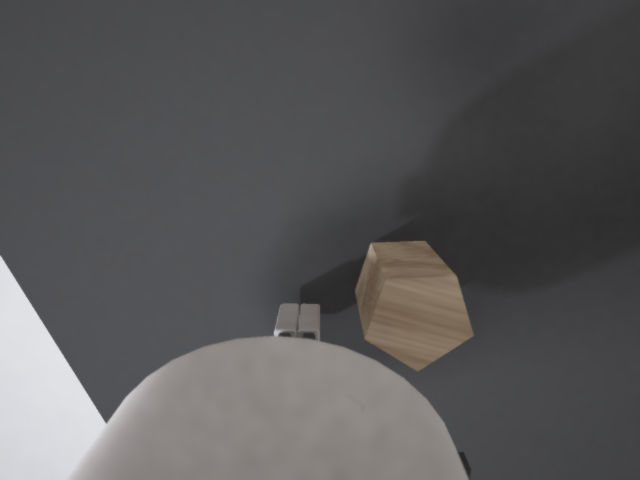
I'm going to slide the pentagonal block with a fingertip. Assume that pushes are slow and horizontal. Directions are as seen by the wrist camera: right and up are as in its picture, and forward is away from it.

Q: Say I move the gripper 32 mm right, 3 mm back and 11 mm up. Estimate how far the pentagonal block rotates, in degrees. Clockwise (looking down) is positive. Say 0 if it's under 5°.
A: 0

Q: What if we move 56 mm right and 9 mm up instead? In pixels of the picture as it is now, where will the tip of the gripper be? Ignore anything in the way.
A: [425, 297]
